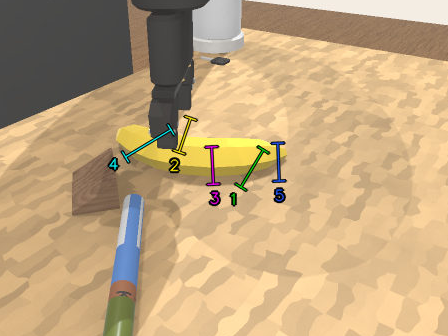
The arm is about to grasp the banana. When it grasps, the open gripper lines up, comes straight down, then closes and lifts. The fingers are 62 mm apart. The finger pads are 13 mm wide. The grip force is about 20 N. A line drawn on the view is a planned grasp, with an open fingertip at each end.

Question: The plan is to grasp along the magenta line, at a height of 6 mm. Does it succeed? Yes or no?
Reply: Yes
